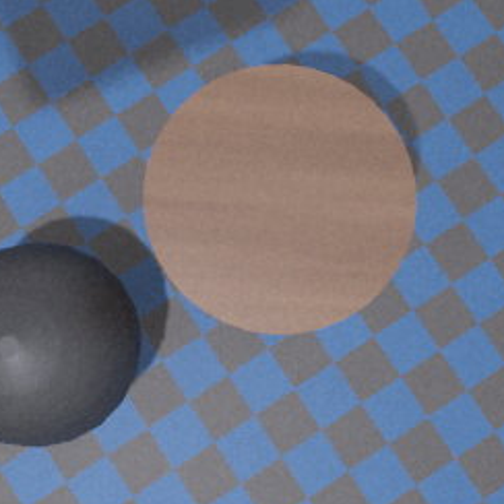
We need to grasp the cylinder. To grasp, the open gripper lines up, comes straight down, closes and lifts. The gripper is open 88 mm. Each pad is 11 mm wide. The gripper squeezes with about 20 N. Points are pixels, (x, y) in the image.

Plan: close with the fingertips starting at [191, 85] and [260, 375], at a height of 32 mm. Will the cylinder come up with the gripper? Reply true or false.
true
